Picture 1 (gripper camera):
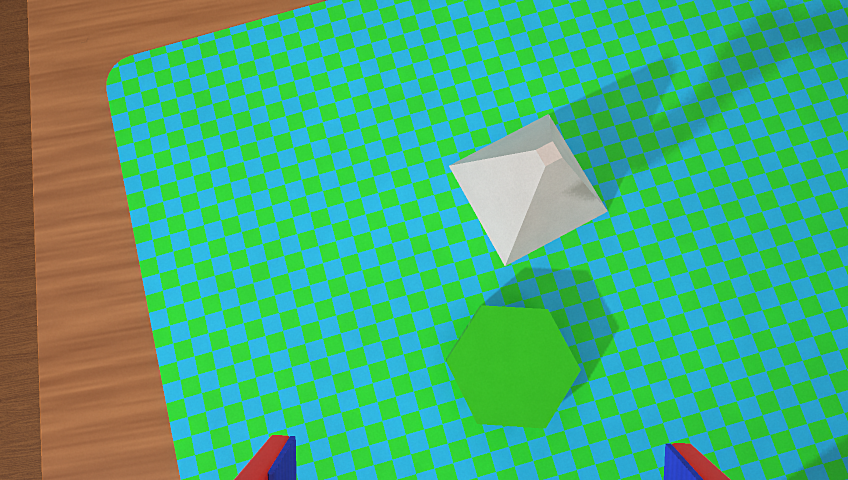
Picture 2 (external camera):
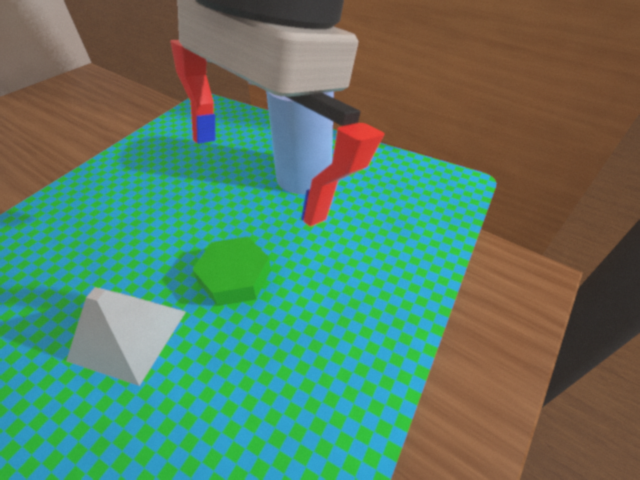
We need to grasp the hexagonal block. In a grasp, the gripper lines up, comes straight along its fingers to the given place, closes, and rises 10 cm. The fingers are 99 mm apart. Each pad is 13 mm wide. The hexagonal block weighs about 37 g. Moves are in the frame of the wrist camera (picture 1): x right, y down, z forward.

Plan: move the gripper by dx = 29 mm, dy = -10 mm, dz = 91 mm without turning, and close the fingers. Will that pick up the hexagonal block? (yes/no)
yes

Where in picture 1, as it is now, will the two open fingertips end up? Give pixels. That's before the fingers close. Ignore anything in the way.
(411, 349) and (633, 352)

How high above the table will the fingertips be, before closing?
15 mm

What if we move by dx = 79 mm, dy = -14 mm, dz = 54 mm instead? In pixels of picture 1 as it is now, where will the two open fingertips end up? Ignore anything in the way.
(540, 361) and (808, 365)

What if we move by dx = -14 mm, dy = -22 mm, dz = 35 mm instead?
(281, 350) and (572, 354)

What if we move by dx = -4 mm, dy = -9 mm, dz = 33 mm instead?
(309, 389) and (606, 394)

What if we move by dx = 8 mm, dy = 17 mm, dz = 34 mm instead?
(343, 464) and (638, 470)
